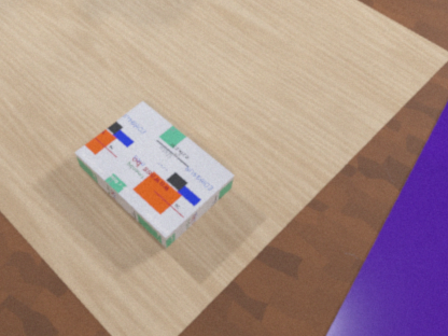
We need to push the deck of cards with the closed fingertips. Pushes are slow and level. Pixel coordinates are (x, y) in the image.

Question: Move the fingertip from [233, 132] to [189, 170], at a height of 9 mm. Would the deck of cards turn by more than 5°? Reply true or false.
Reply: true
